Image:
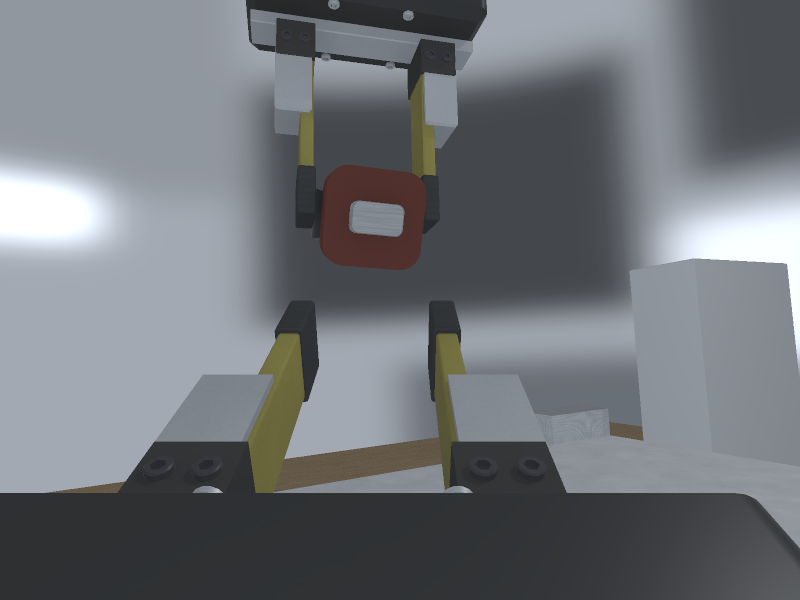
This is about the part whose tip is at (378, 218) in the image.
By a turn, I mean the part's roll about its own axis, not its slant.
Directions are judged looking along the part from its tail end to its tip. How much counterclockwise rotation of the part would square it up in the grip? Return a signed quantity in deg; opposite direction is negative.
-3
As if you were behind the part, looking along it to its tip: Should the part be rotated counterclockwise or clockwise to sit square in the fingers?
clockwise
